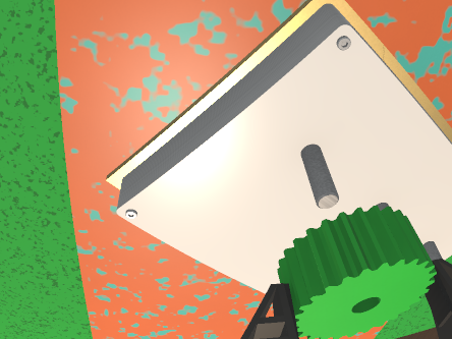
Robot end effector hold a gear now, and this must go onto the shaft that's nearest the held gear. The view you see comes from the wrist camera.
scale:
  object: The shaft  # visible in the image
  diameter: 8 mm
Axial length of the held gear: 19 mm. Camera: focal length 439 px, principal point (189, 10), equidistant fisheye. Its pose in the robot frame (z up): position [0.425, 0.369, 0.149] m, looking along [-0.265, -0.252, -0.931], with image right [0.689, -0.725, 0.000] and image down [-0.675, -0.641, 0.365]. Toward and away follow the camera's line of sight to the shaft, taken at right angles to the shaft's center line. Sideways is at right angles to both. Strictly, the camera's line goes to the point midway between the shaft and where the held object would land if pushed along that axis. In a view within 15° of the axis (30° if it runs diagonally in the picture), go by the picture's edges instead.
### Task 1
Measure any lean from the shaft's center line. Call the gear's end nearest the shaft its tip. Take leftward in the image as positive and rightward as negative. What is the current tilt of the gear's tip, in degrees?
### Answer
3°
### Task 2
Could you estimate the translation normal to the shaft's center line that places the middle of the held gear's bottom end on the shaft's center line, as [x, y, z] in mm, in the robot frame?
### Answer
[-0.5, -0.7, 0.0]
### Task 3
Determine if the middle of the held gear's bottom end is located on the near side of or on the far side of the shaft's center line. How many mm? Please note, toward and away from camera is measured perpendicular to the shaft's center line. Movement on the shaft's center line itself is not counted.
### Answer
near side, 0.8 mm
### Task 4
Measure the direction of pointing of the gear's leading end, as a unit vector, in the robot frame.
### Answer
[-0.03, 0.05, -1.00]
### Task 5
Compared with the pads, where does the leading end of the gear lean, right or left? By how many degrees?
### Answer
left, 3°
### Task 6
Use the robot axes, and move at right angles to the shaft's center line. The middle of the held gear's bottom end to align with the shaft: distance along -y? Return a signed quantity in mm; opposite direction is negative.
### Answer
0.7
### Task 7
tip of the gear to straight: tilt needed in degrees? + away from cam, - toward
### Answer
+2°
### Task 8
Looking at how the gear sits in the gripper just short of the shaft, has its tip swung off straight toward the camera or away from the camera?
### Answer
Its tip has swung 2° toward the camera.
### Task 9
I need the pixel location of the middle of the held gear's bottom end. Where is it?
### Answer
(345, 253)
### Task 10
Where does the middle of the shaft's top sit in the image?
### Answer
(328, 202)
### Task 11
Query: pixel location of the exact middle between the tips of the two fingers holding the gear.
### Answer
(358, 282)
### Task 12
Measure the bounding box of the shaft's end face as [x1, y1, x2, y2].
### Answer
[318, 195, 337, 208]
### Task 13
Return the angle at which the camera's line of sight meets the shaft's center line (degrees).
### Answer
50°
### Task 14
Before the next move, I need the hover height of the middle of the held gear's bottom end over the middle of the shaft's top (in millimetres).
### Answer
22.8 mm
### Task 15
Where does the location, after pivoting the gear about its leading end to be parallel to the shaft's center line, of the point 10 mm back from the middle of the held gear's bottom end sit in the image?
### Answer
(354, 279)
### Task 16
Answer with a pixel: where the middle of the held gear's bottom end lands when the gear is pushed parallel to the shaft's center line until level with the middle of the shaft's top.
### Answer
(328, 200)
